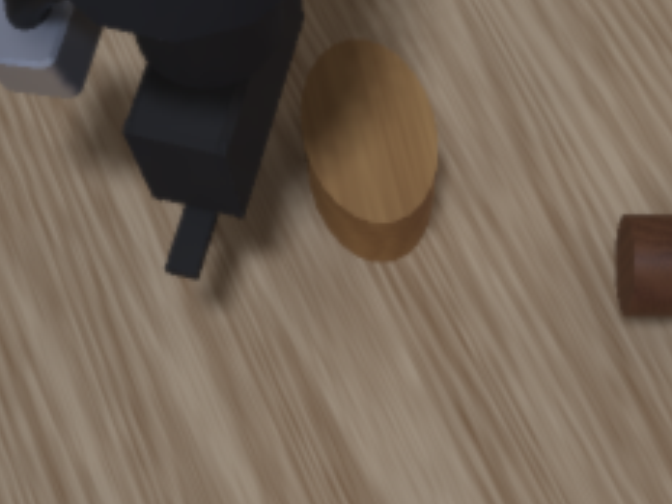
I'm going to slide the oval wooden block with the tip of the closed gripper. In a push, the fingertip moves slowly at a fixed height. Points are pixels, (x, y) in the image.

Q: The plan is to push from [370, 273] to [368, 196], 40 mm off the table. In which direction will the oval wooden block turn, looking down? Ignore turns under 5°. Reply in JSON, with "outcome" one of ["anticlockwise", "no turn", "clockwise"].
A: {"outcome": "no turn"}

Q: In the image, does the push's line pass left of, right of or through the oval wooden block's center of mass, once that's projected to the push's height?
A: Through it

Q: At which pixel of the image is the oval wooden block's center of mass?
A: [369, 152]

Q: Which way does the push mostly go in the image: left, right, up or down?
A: up
